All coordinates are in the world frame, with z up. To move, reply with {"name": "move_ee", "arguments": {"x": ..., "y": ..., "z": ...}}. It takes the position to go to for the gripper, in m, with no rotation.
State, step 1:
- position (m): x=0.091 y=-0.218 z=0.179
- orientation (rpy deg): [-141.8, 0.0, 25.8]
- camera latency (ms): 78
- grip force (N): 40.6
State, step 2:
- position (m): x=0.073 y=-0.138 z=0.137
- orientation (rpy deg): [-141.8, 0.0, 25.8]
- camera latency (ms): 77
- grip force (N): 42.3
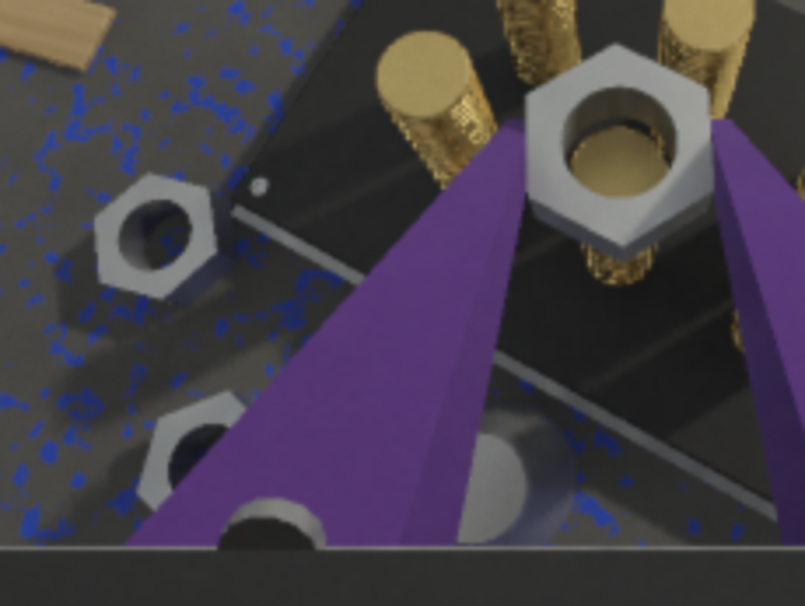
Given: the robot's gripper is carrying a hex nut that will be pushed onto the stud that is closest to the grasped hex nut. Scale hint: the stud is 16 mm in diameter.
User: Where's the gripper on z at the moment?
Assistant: 0.137 m

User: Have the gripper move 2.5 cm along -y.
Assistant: {"name": "move_ee", "arguments": {"x": 0.073, "y": -0.163, "z": 0.137}}
